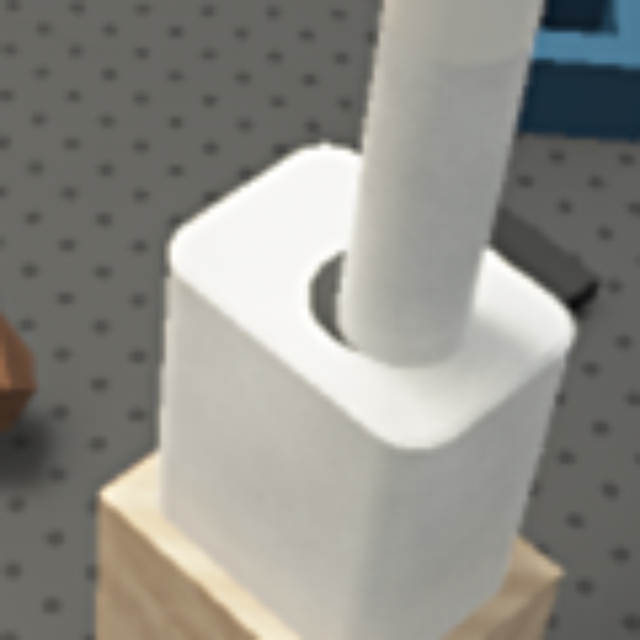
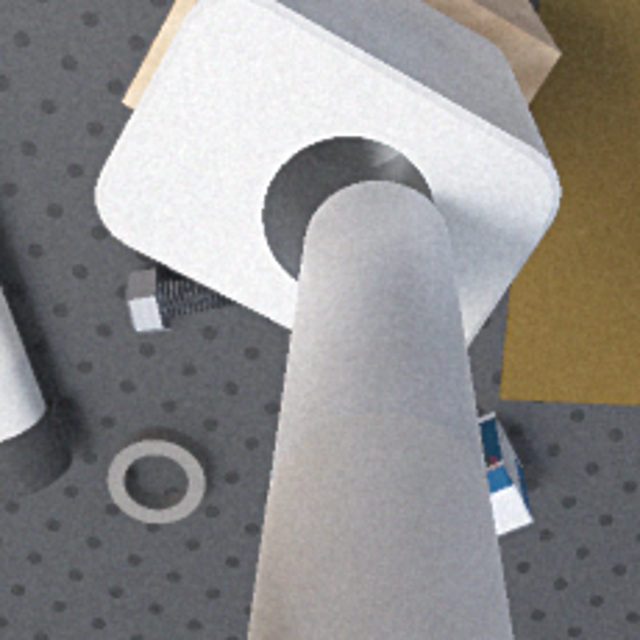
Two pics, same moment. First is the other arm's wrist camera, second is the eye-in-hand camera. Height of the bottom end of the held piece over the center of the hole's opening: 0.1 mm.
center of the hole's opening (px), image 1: (383, 300)
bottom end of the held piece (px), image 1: (402, 323)
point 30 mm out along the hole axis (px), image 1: (411, 135)
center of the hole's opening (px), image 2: (349, 218)
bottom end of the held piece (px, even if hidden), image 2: (377, 246)
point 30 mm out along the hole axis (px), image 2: (342, 335)
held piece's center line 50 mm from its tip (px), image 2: (379, 489)
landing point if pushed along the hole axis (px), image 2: (377, 245)
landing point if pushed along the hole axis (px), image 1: (402, 324)
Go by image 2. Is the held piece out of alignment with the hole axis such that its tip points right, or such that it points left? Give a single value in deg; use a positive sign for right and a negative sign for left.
0.0
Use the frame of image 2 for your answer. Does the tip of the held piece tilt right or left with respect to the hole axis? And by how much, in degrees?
0.0°
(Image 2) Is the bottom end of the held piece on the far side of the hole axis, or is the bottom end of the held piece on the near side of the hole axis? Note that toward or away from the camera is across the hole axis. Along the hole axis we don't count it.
far side
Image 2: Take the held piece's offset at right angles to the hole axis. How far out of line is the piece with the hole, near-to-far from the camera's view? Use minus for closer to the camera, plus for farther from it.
+3.3 mm
